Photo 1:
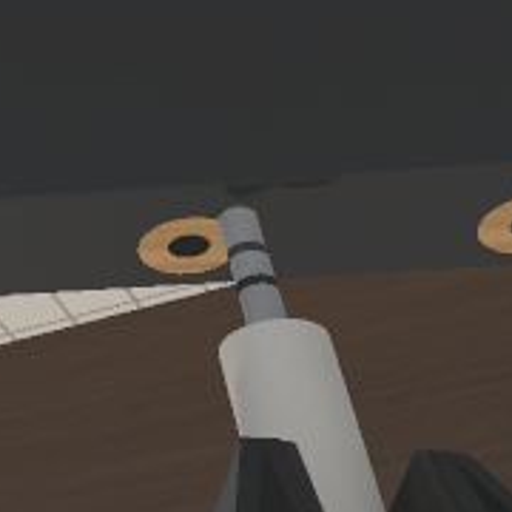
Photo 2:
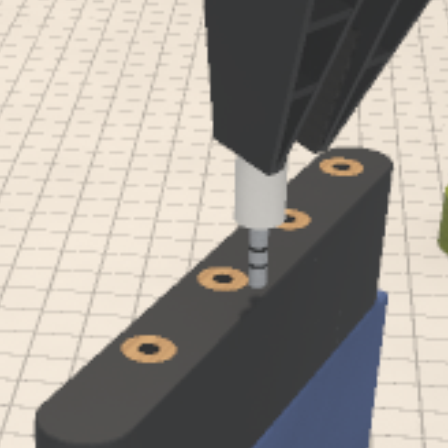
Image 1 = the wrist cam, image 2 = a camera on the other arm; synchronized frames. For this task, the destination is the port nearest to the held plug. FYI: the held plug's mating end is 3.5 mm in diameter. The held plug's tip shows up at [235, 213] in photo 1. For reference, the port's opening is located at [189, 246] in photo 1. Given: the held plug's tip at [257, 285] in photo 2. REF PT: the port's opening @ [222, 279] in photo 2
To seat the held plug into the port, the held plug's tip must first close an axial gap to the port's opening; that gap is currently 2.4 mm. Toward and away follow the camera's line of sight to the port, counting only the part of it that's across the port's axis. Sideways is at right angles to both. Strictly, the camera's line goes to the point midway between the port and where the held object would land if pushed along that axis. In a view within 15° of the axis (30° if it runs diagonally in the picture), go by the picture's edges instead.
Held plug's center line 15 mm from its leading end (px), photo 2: [259, 213]
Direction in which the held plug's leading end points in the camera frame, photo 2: [0.03, 0.82, 0.57]
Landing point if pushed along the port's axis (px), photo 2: [256, 296]
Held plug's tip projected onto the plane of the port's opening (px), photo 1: [230, 192]
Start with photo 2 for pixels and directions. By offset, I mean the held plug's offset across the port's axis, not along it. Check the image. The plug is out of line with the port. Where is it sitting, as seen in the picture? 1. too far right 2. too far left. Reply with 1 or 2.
1
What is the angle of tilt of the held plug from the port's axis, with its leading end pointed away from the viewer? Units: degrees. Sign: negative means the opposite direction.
+1
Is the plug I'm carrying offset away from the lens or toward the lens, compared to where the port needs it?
It's offset toward the lens.
